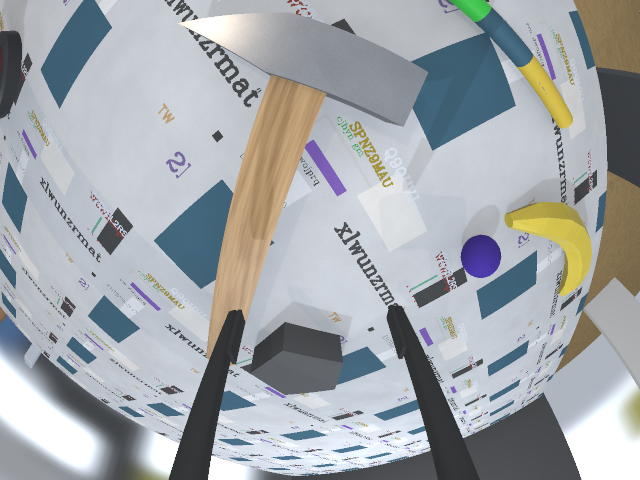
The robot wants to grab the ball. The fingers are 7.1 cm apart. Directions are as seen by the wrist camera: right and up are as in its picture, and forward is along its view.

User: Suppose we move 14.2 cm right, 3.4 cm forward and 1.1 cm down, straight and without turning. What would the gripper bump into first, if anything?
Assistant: Nothing

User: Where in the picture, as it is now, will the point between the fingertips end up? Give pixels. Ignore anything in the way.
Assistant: (505, 302)

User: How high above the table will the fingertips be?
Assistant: 3.5 cm

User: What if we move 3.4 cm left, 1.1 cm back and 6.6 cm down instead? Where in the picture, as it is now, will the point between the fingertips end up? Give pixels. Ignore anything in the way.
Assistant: (253, 428)

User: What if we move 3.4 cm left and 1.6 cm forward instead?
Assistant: (255, 305)

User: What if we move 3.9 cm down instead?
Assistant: (316, 383)

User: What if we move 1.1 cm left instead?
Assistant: (293, 315)
